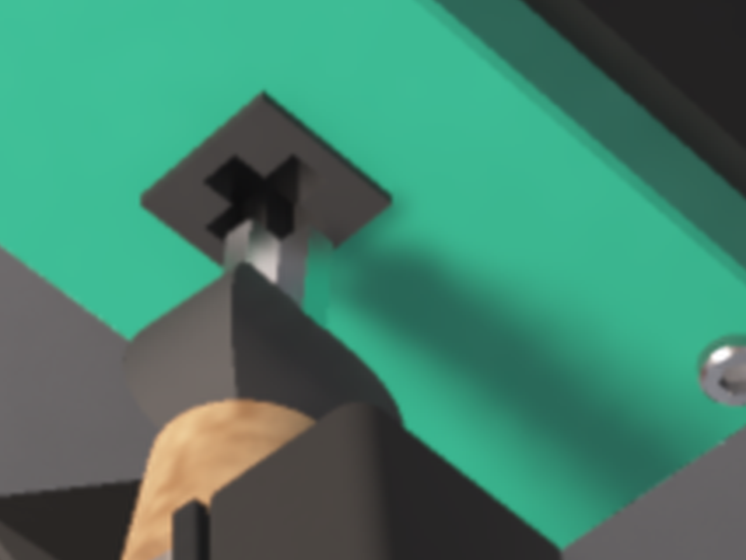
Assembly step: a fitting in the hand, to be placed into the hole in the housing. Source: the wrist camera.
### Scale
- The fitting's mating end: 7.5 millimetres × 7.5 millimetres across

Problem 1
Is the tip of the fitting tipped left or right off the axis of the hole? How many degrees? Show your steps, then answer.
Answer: Tip at (279, 258)
10 mm back along its center line: (267, 364)
If it were straight, that would be at (277, 359)
The difference has a component of 9.9 px left
At about 16.43 px/mm, that's 9.9 / 16.43 = 0.6 mm
Its tail end leans asin(0.6 / 10) = 3° that way, so its tip points right
Final answer: Right, 3°
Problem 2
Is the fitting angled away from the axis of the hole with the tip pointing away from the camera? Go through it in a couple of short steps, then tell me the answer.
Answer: If it were straight, the fitting would be seen about 38° from end-on
It's seen about 40° from end-on
Its tail end leans 40 - 38 = 2° away from the camera, so its tip points toward the camera
Final answer: No
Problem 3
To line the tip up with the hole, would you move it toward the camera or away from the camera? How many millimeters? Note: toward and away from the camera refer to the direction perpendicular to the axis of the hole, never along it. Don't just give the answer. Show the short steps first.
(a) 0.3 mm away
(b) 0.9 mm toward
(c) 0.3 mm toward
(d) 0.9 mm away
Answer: Tip at (279, 258), hole at (265, 204)
Gap along the axis ≈ 4.5 mm
Pushed straight in, it lands at (279, 216)
Its miss has a component of 11.4 px away from the camera
Scale that way ≈ 12.12 px/mm
Offset = 11.4 / 12.12 = 0.9 mm
Final answer: b
